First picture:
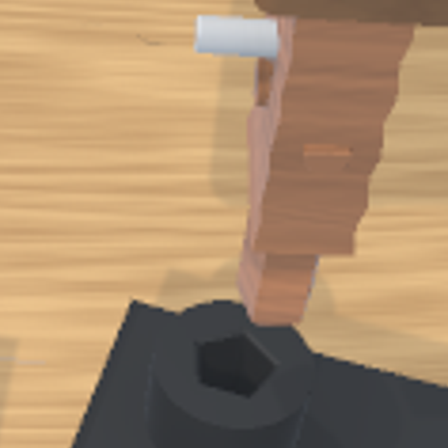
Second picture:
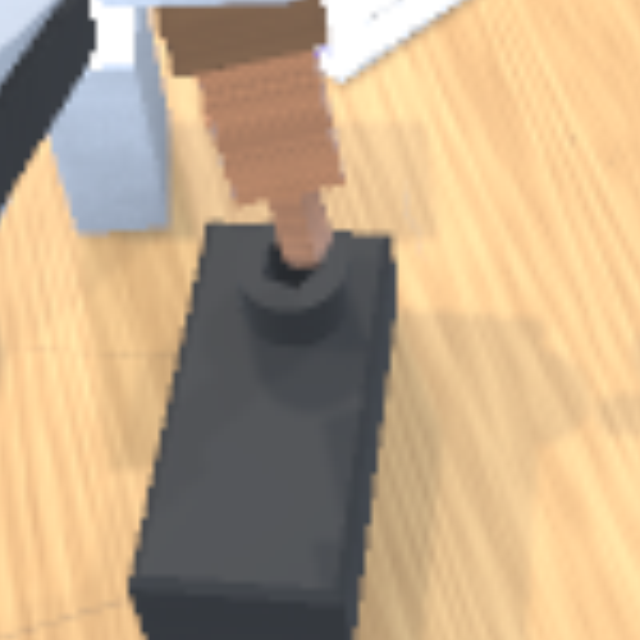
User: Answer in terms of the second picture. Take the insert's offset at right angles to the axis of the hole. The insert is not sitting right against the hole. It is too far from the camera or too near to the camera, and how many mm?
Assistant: Too near to the camera, by 3 mm.
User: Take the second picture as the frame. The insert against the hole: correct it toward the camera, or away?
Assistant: away
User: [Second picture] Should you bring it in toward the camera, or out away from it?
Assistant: Out away from it
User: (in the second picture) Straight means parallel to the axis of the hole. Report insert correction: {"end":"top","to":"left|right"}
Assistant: {"end":"top","to":"right"}
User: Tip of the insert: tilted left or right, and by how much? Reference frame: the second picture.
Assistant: Right by 5°
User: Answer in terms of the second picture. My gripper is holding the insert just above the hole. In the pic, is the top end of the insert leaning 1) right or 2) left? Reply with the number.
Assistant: 2
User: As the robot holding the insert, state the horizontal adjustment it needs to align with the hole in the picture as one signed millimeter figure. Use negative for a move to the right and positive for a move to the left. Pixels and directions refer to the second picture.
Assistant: +2 mm
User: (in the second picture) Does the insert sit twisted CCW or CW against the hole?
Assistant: It sits twisted 16° CCW.
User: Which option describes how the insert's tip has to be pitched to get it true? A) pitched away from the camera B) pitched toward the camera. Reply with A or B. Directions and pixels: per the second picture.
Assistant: A
